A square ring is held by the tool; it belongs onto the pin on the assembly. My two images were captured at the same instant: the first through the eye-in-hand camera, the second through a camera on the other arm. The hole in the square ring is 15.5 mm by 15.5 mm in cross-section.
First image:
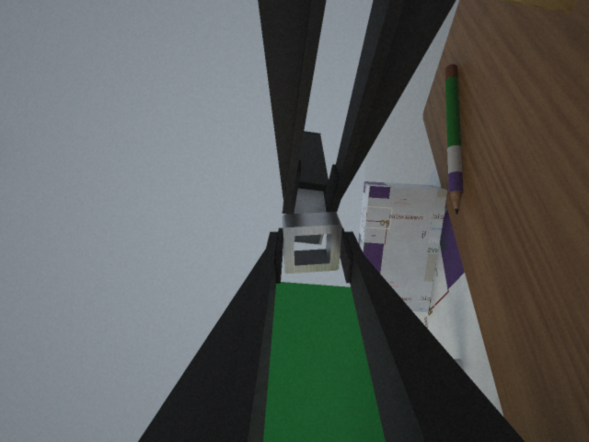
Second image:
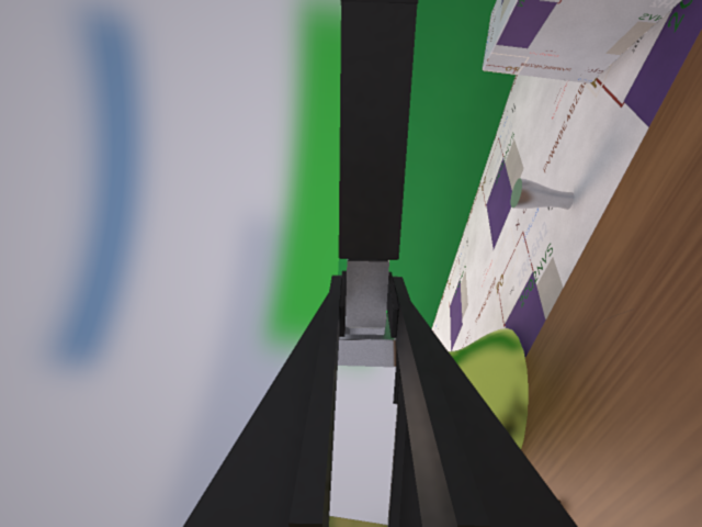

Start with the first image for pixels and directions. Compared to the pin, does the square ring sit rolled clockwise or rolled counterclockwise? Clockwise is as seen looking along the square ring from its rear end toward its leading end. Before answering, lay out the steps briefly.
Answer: Across its leading end, its midline runs from (282, 237) to (335, 234)
Matched to the pin, that would run from (282, 234) to (335, 237)
So it's rolled about 8° counterclockwise
Final answer: Counterclockwise
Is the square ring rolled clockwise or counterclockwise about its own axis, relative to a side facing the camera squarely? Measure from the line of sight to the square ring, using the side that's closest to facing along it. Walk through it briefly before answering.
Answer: Across its leading end, its midline runs from (282, 237) to (335, 234)
Square to the camera, that would run from (283, 241) to (335, 230)
So it's rolled about 11° clockwise
Final answer: Clockwise
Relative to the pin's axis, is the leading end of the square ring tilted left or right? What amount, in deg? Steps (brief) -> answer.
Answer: Leading end at (309, 235)
10 mm back along its center line: (312, 249)
If it were straight, that would be at (310, 250)
The difference has a component of 2.2 px right
At about 2.37 px/mm, that's 2.2 / 2.37 = 0.9 mm
Its rear end leans asin(0.9 / 10) = 5° that way, so its leading end points left
Final answer: Left, 5°
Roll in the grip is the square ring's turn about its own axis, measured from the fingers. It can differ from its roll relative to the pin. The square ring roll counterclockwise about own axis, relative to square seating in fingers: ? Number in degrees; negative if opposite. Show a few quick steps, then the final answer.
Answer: Across its leading end, its midline runs from (282, 237) to (335, 234)
Square in the fingers, that would run from (282, 237) to (335, 234)
So it's rolled about 0°
Final answer: 0
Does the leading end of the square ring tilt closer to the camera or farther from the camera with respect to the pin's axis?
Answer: Farther
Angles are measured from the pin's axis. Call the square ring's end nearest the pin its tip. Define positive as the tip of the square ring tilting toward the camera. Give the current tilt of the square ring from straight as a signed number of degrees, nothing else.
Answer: -3
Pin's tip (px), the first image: (308, 233)
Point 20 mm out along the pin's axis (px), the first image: (310, 263)
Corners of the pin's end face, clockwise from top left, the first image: (297, 221), (323, 224), (318, 244), (294, 241)
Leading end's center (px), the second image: (365, 325)
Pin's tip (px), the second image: (364, 320)
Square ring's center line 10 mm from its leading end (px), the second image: (366, 348)
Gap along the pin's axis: 1.9 mm
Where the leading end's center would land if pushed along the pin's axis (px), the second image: (365, 320)
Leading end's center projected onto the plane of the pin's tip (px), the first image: (309, 233)
